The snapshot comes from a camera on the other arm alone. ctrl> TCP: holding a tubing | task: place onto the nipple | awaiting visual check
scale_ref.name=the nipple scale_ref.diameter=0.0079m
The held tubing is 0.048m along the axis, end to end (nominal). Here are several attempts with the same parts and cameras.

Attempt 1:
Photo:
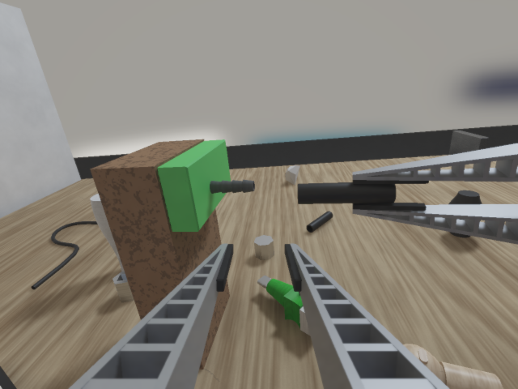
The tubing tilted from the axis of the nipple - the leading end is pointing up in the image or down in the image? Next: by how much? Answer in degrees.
0°
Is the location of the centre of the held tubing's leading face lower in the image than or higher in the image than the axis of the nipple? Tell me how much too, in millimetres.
5.1 mm lower

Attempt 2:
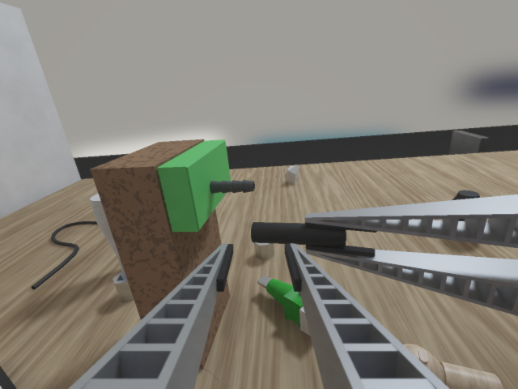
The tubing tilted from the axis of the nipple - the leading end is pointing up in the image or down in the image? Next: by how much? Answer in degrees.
1° up
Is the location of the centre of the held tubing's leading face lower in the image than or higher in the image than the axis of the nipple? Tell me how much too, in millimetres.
26.1 mm lower

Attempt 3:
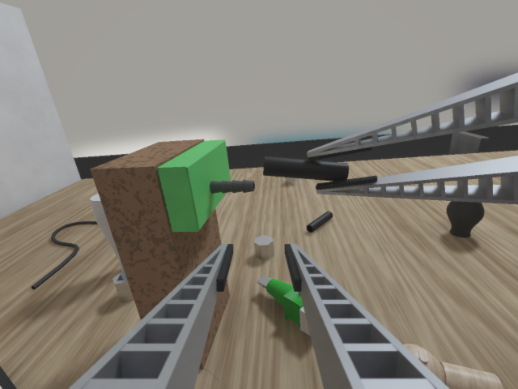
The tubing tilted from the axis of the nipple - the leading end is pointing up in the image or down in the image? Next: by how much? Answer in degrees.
7° up
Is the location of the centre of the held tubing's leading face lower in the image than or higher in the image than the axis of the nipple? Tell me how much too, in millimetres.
11.5 mm higher

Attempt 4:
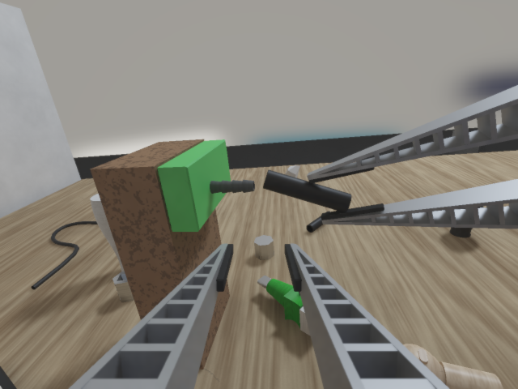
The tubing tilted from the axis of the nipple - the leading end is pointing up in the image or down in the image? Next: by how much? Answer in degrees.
18° up
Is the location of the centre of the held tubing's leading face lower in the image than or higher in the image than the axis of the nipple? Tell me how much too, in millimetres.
3.9 mm higher

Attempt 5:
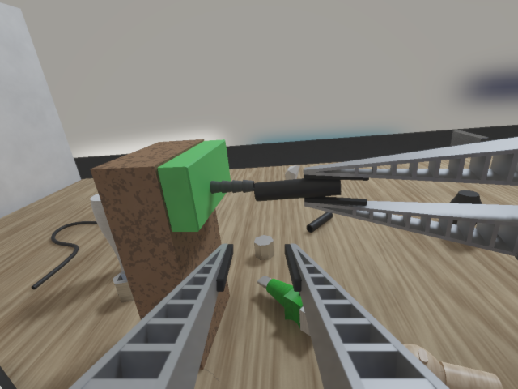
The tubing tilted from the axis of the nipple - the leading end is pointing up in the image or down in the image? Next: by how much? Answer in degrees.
3° down
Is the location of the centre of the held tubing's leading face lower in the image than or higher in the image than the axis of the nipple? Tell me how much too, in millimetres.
3.6 mm lower

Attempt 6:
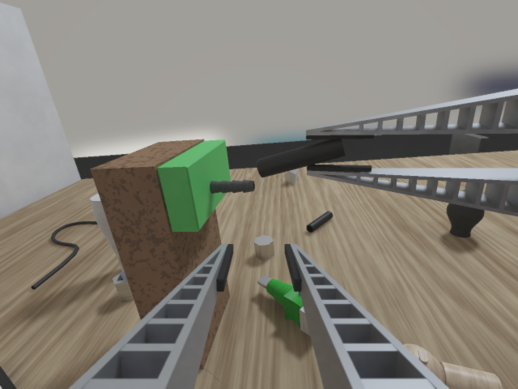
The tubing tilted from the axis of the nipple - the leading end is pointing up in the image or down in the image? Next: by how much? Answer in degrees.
12° down
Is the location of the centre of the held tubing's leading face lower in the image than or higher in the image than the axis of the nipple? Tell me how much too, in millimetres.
10.0 mm higher

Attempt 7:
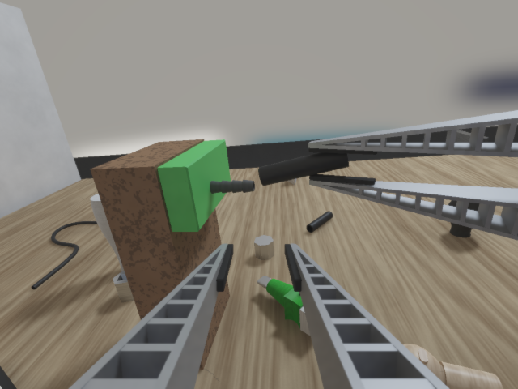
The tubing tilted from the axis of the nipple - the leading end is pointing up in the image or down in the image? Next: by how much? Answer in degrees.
11° down
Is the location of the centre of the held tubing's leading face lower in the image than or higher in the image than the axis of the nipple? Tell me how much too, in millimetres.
5.3 mm higher

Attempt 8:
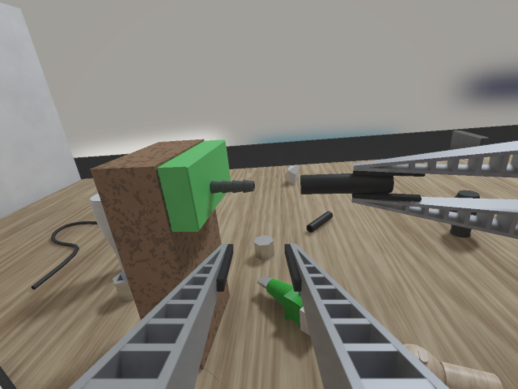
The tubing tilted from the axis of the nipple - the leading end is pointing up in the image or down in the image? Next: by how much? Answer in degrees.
0°
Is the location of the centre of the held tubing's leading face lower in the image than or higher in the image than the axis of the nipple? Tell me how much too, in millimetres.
0.0 mm
